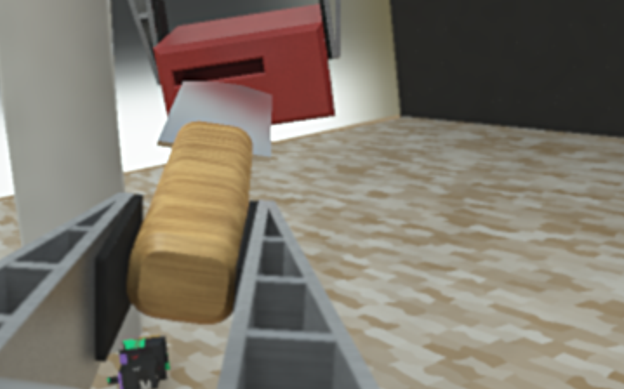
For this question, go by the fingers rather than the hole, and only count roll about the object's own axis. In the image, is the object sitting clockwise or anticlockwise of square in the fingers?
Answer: clockwise
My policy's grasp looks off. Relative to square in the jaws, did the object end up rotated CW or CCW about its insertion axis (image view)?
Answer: CW
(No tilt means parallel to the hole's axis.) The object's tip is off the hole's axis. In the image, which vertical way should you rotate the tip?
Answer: Down
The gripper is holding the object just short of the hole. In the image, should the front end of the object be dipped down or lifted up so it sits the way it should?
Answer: down
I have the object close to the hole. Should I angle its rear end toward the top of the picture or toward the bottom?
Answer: Top
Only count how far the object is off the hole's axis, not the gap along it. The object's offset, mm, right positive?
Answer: 4.9 mm
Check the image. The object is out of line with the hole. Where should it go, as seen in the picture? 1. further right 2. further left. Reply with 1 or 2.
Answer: 2
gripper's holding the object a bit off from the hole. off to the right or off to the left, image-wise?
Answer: to the right
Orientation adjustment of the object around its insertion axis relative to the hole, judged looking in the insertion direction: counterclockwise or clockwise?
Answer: counterclockwise
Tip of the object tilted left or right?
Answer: Left
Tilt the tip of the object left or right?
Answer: Right
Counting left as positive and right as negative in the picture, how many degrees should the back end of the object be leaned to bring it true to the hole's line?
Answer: 2.1°
